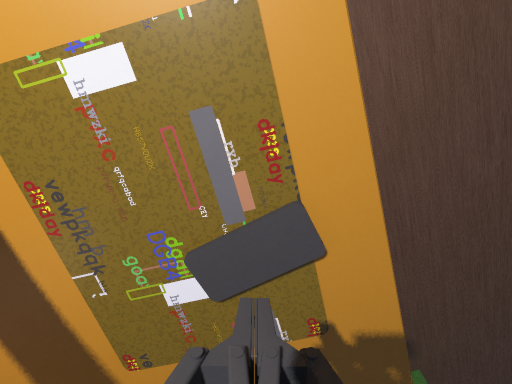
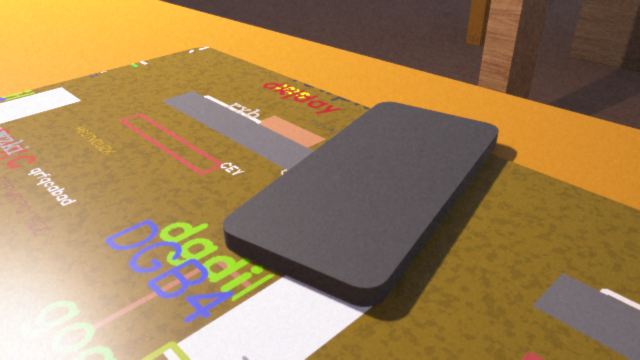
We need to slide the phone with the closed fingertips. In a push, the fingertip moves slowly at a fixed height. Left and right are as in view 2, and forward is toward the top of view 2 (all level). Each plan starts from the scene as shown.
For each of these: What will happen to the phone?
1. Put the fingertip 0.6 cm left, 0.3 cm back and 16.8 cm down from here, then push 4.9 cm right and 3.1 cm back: It slides, and turns clockwise by about 20° (seen from above).
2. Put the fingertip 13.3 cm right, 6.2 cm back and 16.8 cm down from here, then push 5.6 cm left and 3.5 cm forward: It slides, and turns counterclockwise by about 20° (seen from above).
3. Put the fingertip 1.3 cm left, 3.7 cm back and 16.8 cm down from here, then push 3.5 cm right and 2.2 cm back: It slides along with almost no turn.
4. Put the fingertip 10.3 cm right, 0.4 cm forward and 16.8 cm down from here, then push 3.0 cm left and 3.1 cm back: It slides along with almost no turn.
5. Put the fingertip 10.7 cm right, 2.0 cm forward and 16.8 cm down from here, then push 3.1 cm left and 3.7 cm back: It slides along with almost no turn.
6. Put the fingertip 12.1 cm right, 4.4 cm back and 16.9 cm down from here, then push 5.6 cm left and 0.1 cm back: It slides, and turns counterclockwise by about 20° (seen from above).
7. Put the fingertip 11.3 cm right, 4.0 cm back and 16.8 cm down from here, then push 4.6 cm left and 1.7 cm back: It slides, and turns counterclockwise by about 15° (seen from above).
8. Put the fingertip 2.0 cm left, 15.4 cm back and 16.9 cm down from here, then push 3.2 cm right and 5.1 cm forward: It slides along with almost no turn.
